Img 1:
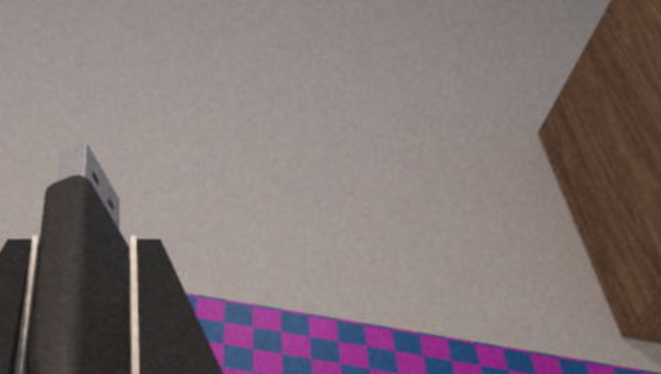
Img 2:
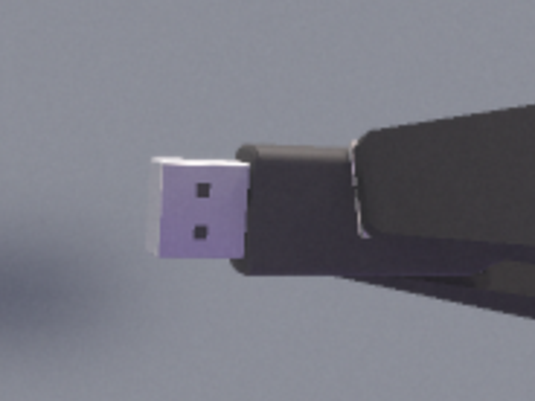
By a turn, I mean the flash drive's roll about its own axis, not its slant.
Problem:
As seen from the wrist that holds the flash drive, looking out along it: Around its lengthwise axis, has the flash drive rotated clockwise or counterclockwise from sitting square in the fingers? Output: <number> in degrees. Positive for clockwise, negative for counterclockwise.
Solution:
-25
